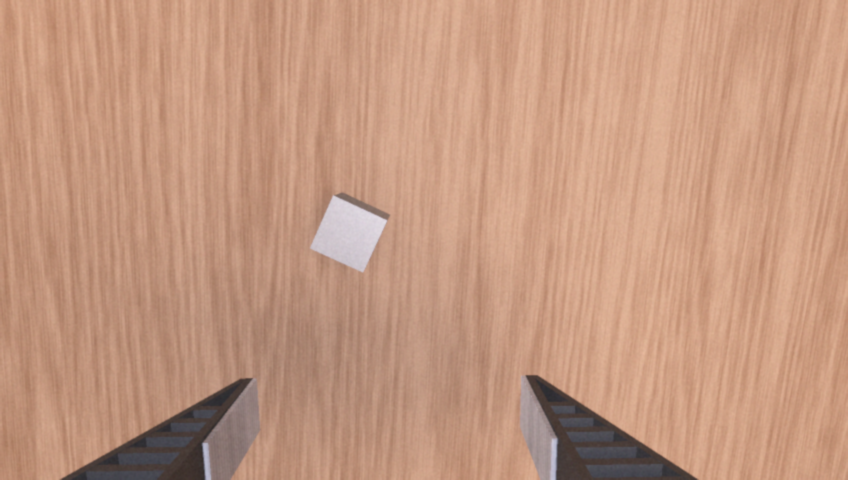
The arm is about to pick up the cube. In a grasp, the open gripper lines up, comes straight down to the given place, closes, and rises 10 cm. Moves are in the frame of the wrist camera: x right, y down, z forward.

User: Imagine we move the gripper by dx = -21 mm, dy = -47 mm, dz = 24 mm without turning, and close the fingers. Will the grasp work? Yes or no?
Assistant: Yes

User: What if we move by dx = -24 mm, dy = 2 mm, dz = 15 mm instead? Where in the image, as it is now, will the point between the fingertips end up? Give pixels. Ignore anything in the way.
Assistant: (324, 394)

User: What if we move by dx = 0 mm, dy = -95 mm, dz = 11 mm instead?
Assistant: (392, 114)

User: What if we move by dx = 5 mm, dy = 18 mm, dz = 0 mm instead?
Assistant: (405, 458)

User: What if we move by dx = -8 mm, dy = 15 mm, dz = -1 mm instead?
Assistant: (364, 451)
